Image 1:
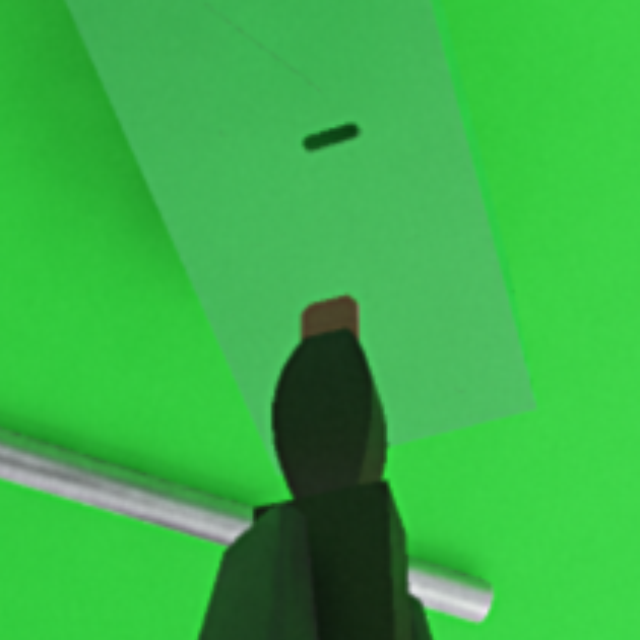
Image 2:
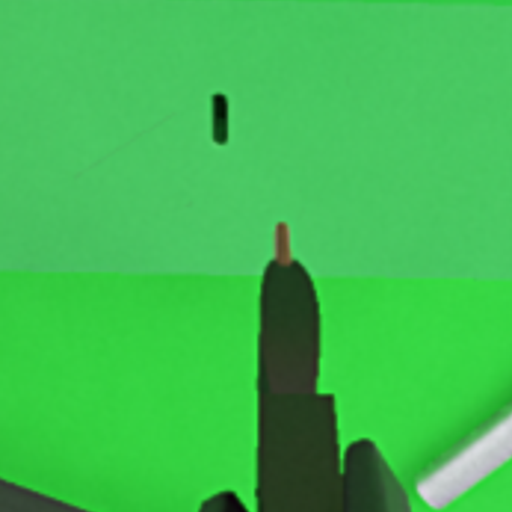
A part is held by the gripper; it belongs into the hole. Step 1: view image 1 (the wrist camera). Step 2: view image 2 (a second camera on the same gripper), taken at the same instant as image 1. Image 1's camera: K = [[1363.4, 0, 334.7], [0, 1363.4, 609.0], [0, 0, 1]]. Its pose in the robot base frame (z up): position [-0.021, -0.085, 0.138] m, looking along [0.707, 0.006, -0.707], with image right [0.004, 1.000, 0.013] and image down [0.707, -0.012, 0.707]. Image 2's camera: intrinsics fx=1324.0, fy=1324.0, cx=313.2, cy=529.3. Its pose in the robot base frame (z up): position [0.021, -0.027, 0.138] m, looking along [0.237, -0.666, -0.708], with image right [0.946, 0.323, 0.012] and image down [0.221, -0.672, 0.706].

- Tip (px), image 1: [329, 303]
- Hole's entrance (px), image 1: [330, 137]
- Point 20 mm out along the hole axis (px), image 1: [333, 262]
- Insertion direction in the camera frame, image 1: [-0.01, -0.71, 0.71]
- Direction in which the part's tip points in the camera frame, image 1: [-0.01, -0.74, 0.67]
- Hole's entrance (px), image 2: [219, 120]
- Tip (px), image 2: [280, 241]
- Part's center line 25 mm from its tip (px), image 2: [293, 448]
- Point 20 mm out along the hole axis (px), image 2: [209, 244]
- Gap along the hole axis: 16.2 mm
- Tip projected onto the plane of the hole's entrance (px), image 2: [281, 142]
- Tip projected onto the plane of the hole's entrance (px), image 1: [327, 202]
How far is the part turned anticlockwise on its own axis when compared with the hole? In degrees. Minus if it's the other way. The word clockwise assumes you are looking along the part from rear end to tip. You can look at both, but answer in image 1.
-2
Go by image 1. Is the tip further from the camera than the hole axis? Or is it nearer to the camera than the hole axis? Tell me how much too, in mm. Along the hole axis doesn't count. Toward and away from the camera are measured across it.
Further, 5.9 mm
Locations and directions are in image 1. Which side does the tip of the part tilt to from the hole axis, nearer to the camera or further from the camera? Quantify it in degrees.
Nearer, 3°
